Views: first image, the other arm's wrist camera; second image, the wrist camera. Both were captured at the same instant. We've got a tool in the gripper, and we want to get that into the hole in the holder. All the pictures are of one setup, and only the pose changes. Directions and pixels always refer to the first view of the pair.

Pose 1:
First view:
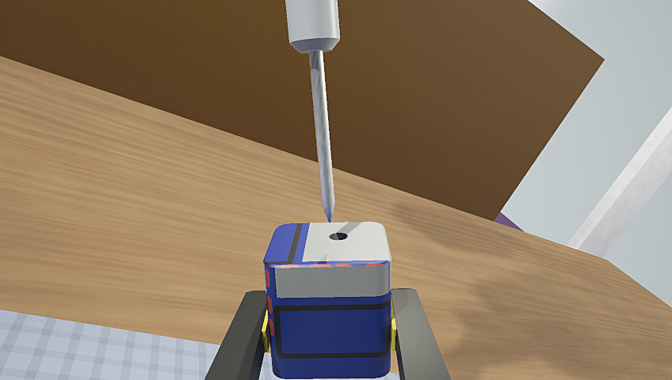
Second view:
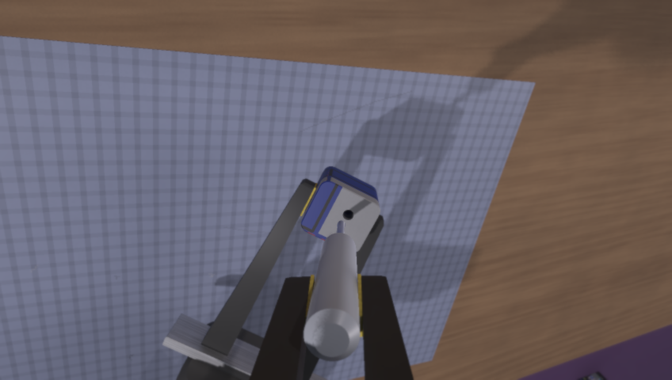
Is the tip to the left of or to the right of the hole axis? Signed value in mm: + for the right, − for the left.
-1.9
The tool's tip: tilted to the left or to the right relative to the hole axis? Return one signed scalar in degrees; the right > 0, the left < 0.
2.7
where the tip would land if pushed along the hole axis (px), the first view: [330, 240]
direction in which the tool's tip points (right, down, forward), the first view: [0.08, 0.98, 0.20]
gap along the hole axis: 4.5 mm

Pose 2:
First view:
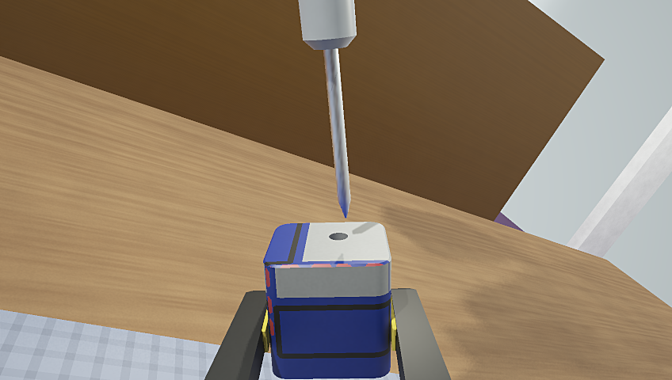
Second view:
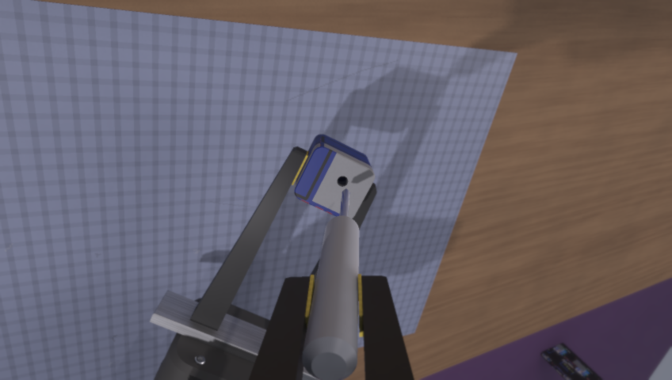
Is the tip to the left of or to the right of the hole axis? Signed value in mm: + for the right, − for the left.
1.9
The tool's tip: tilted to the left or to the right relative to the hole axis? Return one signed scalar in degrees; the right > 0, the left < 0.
3.4
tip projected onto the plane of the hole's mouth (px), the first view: [346, 237]
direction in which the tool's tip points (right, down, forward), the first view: [0.09, 0.93, 0.37]
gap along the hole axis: 5.1 mm

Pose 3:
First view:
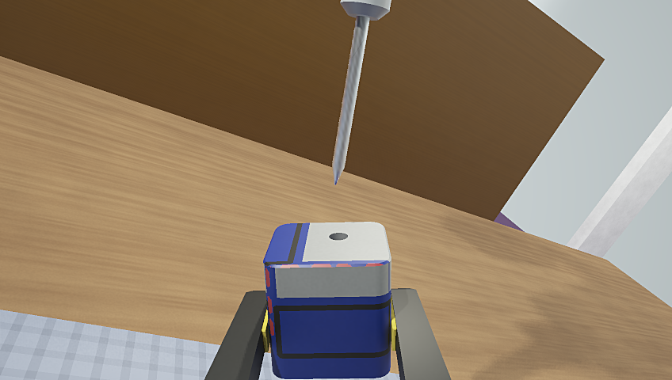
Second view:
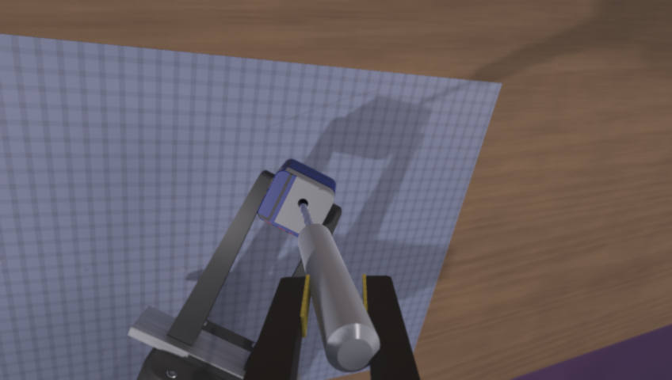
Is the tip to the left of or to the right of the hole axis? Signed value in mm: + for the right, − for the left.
-0.4
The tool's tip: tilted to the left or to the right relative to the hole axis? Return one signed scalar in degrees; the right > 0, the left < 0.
-11.0
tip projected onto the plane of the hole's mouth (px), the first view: [336, 231]
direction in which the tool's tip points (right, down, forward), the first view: [-0.16, 0.96, 0.23]
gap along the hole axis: 11.8 mm

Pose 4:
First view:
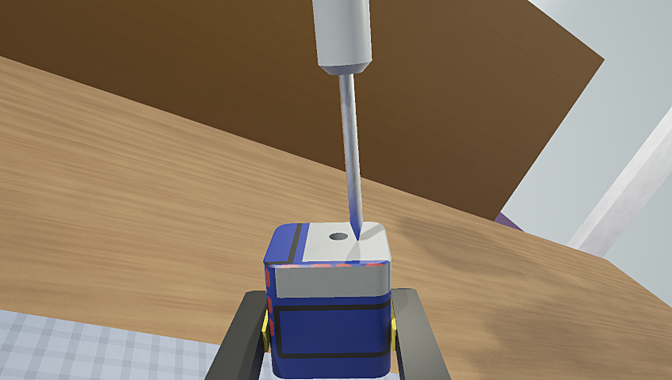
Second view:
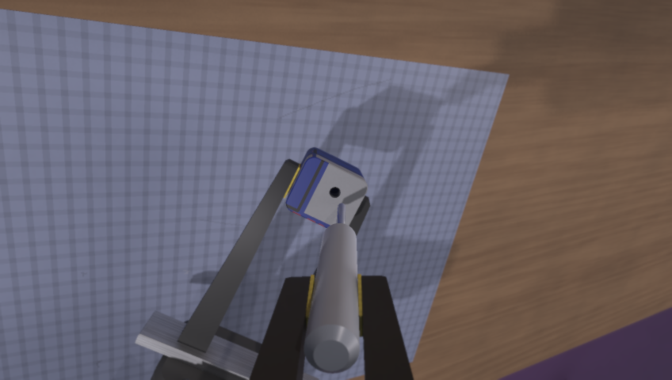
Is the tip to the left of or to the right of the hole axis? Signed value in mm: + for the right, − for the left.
4.5
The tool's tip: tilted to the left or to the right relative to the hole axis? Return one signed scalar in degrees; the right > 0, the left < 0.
2.9
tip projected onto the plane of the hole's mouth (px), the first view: [357, 240]
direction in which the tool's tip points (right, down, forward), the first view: [0.08, 0.93, 0.35]
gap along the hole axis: 0.2 mm

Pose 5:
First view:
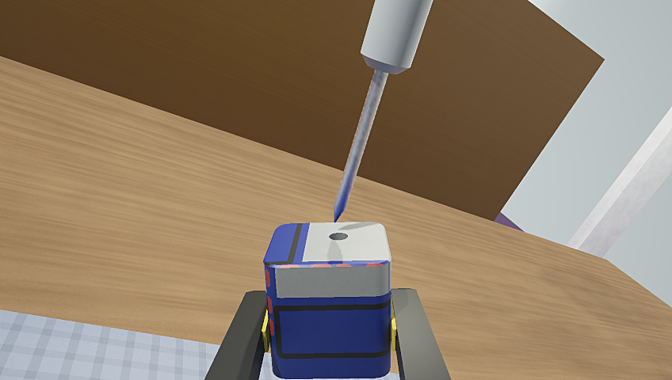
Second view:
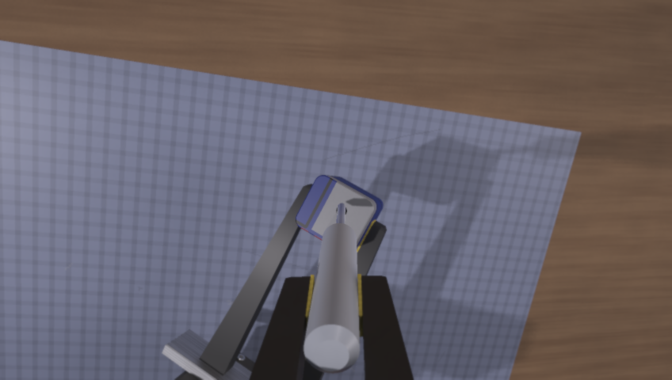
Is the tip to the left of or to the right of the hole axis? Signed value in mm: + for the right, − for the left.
-0.8
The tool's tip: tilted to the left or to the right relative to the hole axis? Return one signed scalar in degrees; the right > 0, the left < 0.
-16.9
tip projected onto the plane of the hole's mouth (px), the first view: [334, 231]
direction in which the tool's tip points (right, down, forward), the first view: [-0.26, 0.87, 0.41]
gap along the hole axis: 2.4 mm

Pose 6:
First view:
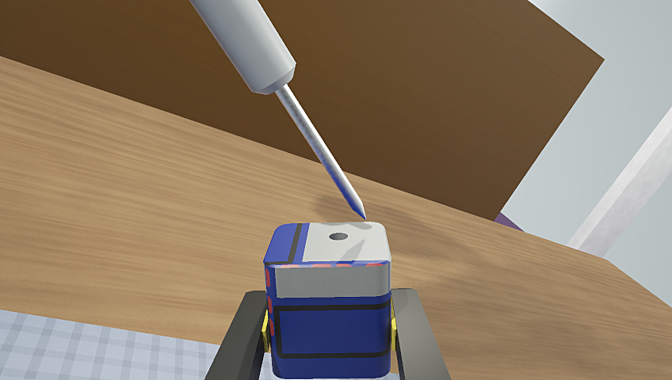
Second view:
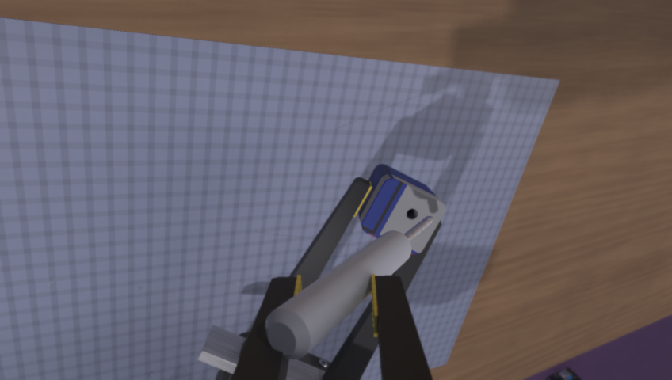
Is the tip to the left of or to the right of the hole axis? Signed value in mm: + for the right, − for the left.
6.5
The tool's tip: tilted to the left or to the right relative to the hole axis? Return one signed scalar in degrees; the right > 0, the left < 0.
27.9
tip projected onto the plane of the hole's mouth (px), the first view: [365, 230]
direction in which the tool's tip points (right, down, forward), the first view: [0.50, 0.75, 0.43]
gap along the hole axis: 3.1 mm
